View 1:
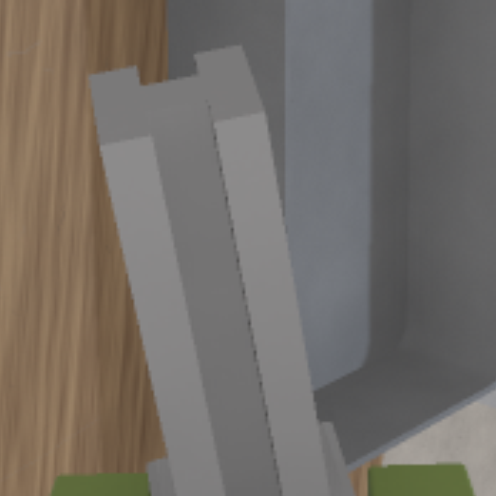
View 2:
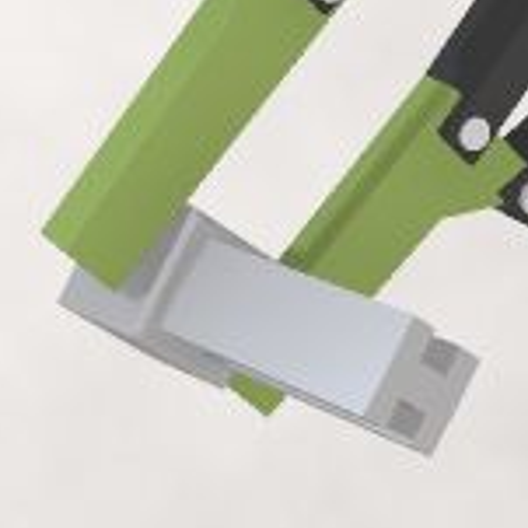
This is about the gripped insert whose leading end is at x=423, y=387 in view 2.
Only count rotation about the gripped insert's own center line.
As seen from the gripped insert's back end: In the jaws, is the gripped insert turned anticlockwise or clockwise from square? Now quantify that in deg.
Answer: 8.5 deg clockwise
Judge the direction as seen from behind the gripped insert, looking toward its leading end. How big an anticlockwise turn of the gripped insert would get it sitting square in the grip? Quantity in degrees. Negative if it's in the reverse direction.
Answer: 8.5
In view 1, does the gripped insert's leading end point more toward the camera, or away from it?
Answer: Toward
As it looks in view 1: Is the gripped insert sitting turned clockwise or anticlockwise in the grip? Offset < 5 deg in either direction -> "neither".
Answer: Anticlockwise
